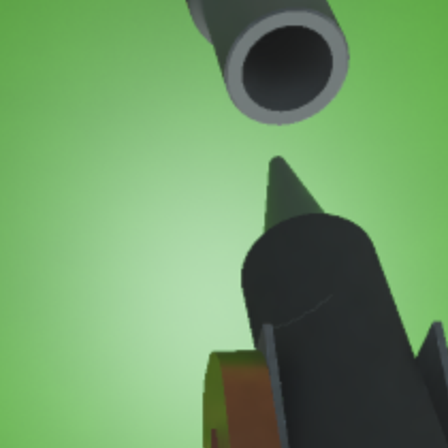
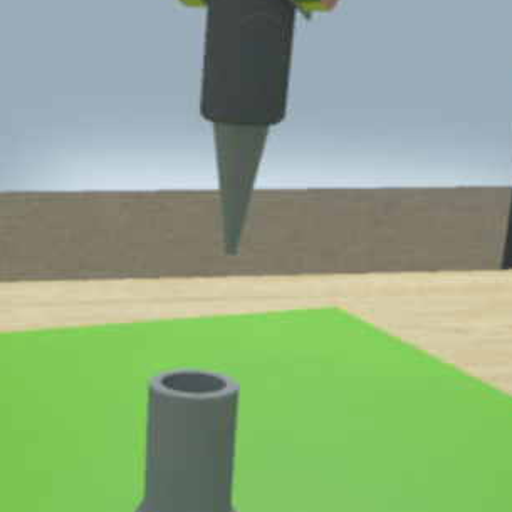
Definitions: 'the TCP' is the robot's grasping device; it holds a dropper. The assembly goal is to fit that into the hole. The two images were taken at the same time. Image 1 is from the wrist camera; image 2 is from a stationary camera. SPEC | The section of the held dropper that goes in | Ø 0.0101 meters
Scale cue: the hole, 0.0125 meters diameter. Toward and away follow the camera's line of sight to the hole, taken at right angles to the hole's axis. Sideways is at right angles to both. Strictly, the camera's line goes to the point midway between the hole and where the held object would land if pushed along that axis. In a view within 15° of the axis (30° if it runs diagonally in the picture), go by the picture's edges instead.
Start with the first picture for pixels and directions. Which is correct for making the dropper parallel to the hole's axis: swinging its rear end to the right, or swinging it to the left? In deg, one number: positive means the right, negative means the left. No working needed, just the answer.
1
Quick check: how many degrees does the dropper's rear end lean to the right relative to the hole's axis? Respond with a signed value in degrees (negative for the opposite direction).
-1
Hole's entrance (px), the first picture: (287, 69)
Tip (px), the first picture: (277, 163)
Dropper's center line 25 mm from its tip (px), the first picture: (309, 276)
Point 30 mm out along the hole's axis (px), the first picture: (330, 177)
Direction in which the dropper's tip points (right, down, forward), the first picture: [0.01, -0.66, 0.75]
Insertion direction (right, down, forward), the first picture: [-0.01, -0.66, 0.75]
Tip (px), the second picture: (230, 254)
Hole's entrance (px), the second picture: (193, 382)
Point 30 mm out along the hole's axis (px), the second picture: (201, 224)
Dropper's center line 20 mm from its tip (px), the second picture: (240, 140)
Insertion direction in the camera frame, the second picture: [-0.02, 0.93, 0.37]
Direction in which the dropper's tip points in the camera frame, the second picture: [-0.04, 0.93, 0.37]
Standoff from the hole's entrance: 25 mm
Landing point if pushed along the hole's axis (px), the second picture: (222, 386)
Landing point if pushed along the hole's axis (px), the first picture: (247, 75)
